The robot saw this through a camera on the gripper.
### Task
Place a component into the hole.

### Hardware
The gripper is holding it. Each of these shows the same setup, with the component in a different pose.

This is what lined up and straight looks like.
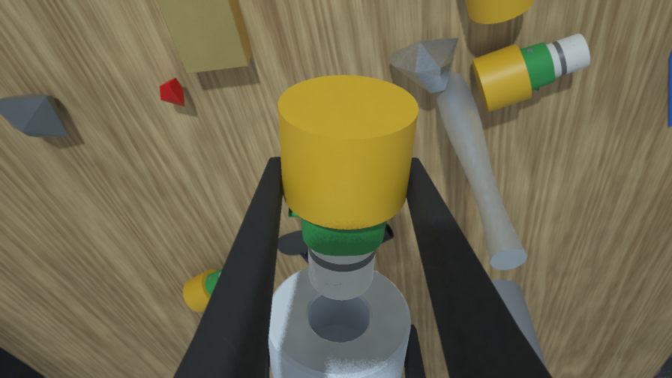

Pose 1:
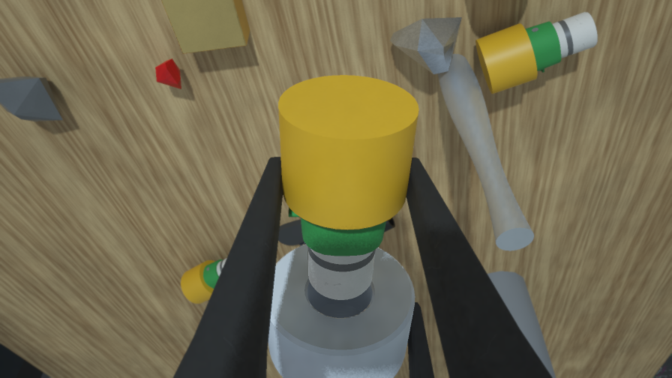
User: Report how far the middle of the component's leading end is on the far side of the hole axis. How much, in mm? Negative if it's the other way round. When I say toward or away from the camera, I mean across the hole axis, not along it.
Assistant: -0.1
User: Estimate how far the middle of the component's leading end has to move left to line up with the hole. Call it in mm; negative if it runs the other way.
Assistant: 0.0
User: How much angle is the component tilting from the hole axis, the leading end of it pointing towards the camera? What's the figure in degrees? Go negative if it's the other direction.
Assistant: 0

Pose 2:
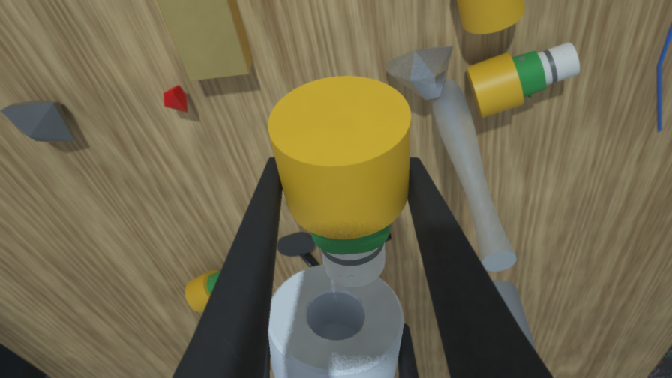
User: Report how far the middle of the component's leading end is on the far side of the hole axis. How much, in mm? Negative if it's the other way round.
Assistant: 1.0
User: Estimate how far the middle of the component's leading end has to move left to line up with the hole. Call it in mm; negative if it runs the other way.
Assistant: 5.6
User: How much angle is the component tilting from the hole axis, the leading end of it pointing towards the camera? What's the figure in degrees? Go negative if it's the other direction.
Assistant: -11

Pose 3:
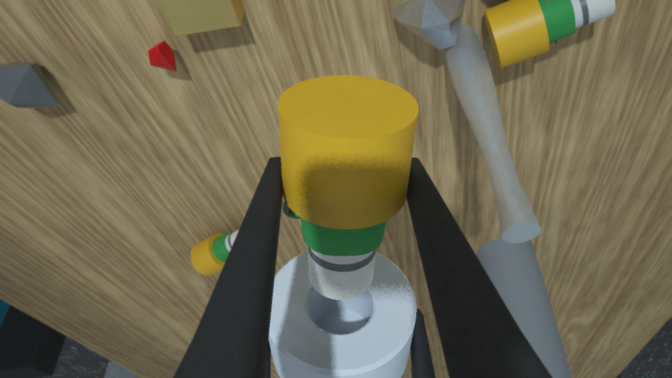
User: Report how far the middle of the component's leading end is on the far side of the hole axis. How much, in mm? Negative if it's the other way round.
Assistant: 4.5
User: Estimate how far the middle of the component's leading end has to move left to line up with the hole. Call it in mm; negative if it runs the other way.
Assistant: 0.2
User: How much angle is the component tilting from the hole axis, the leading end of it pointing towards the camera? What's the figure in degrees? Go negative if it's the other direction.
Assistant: 6
